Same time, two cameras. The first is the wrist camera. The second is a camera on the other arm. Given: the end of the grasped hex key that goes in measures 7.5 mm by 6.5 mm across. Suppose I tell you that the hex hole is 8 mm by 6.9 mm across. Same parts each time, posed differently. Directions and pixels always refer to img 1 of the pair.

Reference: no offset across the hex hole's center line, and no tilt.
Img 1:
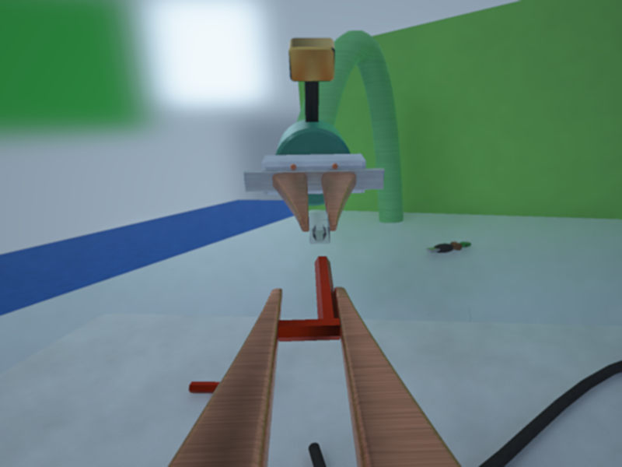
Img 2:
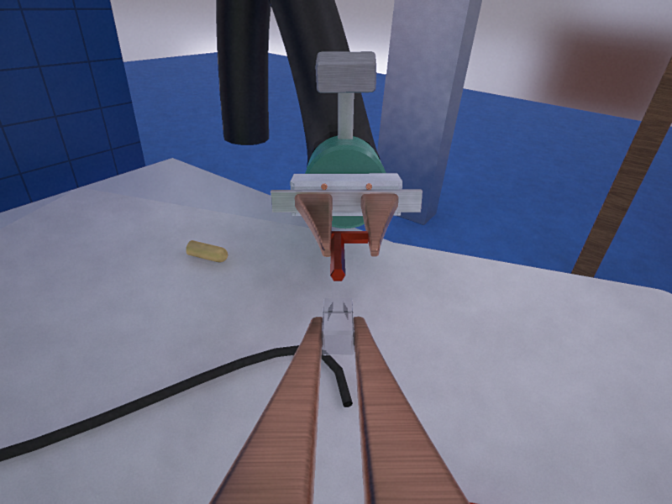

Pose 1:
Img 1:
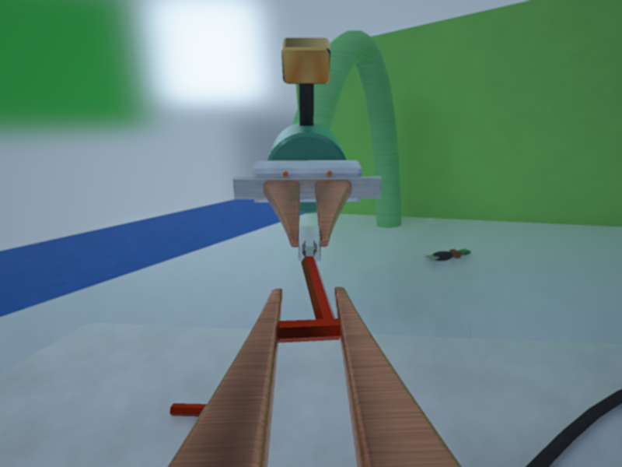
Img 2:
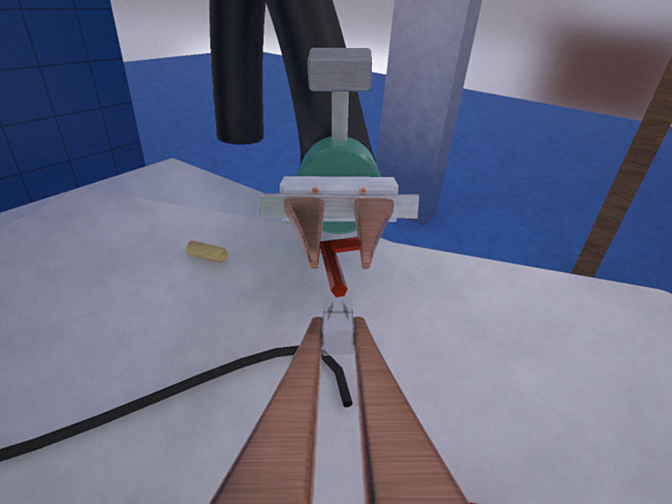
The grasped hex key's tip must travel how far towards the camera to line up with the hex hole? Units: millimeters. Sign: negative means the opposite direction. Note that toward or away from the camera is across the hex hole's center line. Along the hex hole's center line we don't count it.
-1.5

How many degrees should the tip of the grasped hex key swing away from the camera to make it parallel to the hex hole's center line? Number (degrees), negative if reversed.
1

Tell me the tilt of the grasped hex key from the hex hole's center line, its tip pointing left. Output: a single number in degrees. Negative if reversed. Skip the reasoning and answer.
7

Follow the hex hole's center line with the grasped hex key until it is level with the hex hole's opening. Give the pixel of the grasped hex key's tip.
[308, 250]

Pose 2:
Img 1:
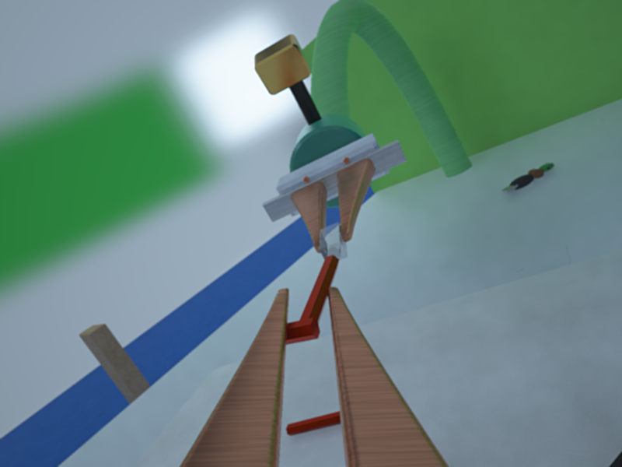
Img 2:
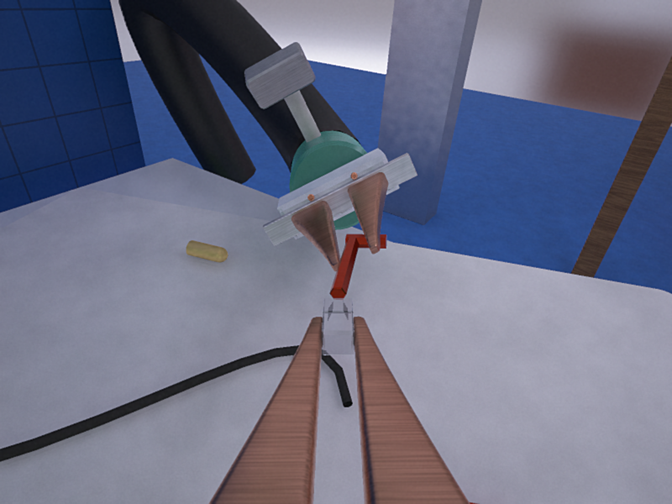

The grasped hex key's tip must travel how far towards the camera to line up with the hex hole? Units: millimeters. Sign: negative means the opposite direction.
-1.3

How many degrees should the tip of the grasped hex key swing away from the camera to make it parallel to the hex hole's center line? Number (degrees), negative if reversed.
-1

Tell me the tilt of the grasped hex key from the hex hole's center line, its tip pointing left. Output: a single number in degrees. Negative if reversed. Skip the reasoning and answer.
-11

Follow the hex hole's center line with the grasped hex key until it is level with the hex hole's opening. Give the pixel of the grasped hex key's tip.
[332, 251]

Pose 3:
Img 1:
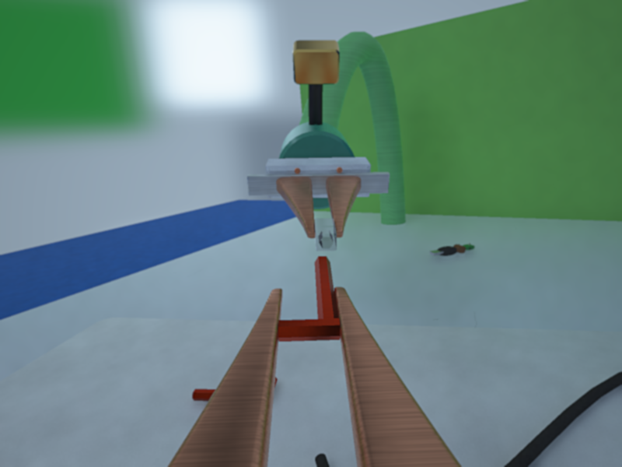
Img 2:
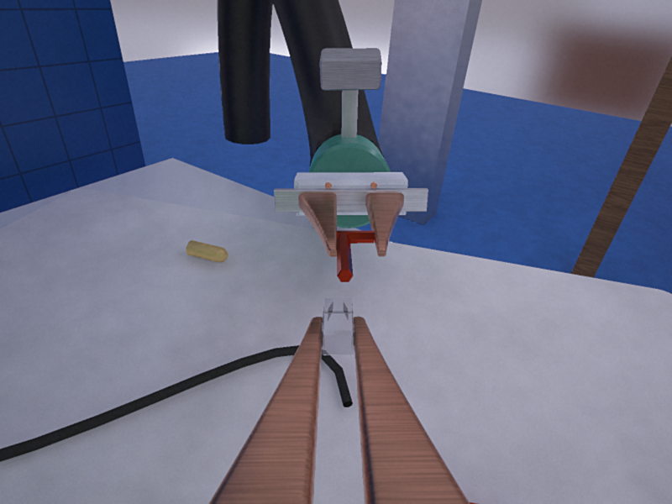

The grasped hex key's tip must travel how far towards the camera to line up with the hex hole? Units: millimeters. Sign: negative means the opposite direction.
-2.4

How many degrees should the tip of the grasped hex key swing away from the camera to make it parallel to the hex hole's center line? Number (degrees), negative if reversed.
0

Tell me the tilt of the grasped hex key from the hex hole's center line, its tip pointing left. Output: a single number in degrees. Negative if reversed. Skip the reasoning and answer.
0

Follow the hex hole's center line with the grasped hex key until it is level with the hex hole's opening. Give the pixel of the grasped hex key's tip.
[320, 239]

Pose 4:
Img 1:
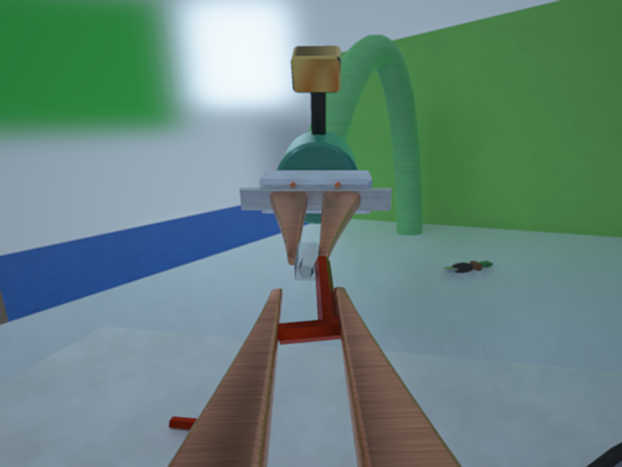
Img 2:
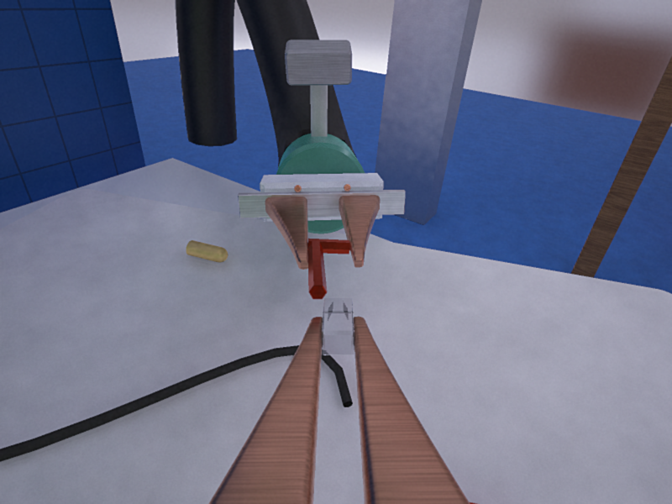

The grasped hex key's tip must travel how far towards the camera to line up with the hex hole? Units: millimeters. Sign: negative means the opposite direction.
-7.3

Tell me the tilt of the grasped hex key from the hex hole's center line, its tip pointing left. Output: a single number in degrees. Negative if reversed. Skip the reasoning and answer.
4

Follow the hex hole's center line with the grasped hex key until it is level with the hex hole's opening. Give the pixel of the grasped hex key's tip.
[322, 260]

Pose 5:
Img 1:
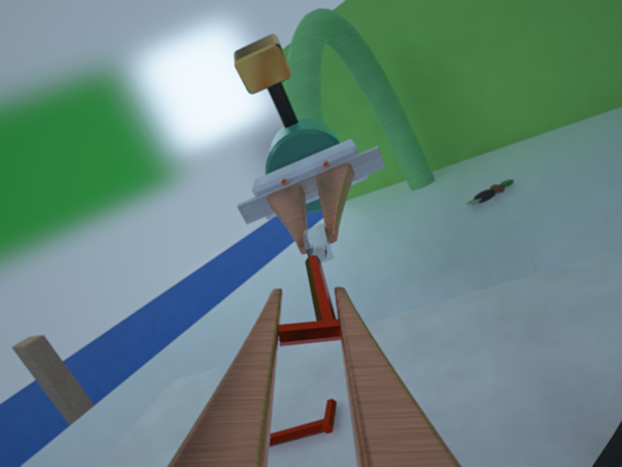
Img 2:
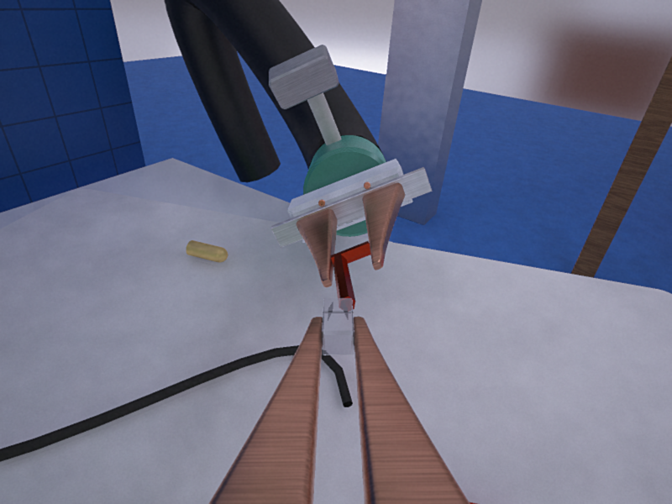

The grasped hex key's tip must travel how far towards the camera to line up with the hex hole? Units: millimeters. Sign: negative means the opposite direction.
1.2

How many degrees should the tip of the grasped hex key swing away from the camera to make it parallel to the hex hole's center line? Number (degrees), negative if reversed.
1

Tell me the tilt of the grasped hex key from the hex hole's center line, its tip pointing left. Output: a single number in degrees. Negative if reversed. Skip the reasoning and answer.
4

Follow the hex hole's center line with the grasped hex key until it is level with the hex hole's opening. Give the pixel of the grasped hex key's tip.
[312, 257]
